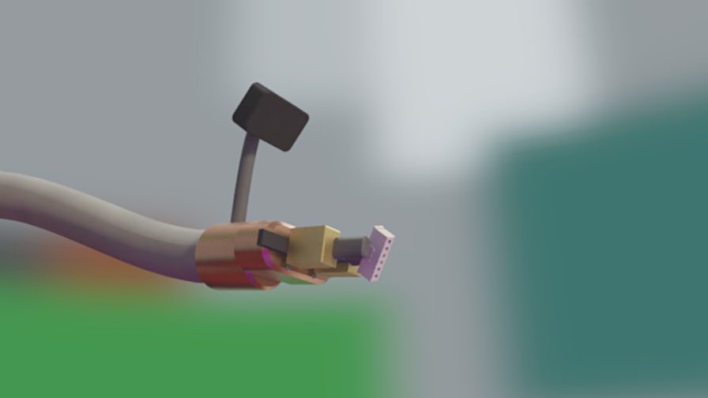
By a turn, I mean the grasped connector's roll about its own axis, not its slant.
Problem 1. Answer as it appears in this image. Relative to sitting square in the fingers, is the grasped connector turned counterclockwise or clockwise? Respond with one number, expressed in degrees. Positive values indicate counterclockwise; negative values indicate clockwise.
+18.7
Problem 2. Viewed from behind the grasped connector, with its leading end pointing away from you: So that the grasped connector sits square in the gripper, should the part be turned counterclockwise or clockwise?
counterclockwise
